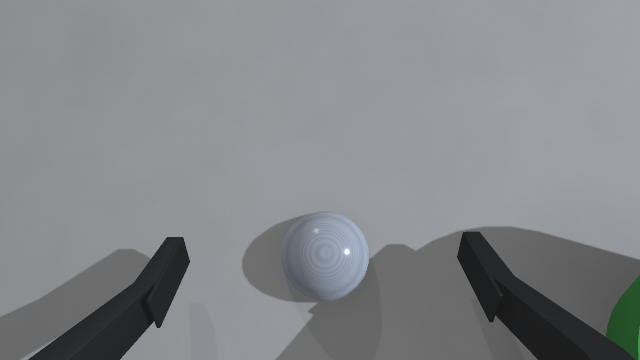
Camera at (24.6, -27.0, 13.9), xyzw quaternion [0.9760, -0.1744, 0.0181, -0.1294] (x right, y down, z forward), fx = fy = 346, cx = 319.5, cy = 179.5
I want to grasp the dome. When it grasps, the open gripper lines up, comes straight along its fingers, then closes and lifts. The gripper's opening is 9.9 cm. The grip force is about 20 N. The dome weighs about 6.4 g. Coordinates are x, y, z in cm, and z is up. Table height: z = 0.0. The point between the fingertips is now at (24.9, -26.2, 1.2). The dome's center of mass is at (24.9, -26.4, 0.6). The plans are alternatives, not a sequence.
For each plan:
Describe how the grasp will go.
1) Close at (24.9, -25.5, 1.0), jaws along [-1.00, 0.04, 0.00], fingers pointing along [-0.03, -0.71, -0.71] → It slips out as the fingers close.
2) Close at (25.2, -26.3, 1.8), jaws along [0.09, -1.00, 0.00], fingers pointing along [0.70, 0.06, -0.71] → It slips out of the fingers as they lift.
